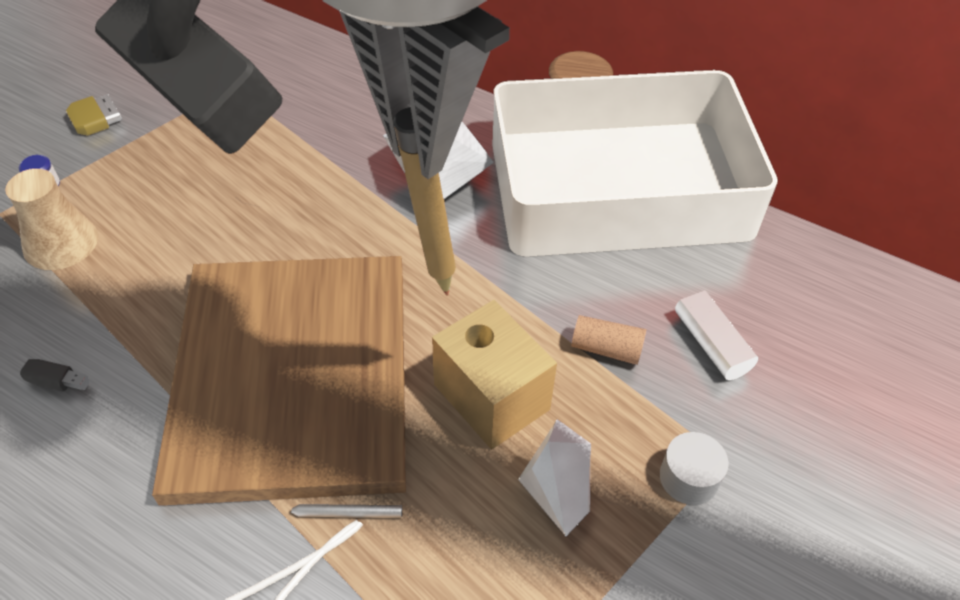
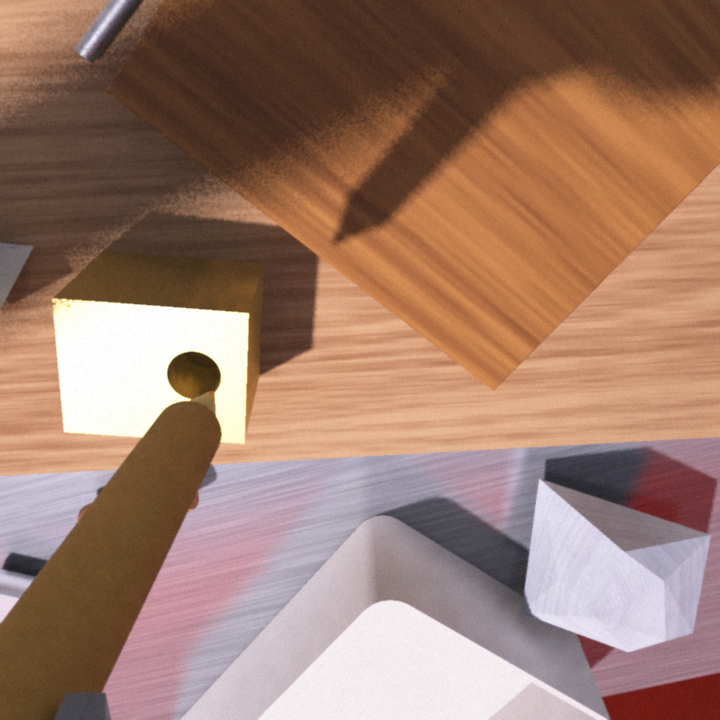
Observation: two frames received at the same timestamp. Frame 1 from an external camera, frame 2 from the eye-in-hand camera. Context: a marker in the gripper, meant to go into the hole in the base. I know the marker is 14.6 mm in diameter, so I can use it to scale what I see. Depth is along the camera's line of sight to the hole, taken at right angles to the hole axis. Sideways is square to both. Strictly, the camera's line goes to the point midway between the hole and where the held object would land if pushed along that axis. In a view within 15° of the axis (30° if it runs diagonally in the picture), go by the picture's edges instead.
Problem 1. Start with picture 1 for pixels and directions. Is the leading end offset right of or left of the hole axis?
Left

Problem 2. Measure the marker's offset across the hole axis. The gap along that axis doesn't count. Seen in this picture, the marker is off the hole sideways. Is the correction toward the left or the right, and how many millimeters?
Toward the right, 17.9 mm

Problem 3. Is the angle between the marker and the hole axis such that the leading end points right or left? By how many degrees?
Right, 5 deg

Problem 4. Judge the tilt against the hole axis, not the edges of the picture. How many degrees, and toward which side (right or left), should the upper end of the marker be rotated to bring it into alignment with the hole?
5° to the right

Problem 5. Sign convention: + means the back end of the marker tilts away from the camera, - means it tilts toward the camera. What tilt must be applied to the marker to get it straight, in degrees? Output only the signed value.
+7

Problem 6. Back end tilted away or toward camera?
toward

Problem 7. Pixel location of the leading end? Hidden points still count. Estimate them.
[447, 294]

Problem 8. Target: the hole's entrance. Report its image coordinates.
[479, 336]

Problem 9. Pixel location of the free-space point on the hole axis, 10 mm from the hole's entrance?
[479, 325]

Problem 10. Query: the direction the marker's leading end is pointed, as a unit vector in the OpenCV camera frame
[0.08, 0.52, 0.85]

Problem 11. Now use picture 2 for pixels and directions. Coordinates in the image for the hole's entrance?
[194, 375]

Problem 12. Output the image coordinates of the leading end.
[211, 393]

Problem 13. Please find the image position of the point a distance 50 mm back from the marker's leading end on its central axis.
[159, 479]

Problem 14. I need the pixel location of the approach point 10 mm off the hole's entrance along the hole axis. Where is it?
[187, 390]

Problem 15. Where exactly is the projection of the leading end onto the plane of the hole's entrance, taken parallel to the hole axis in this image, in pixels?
[231, 336]

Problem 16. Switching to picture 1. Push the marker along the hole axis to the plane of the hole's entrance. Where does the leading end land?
[448, 335]
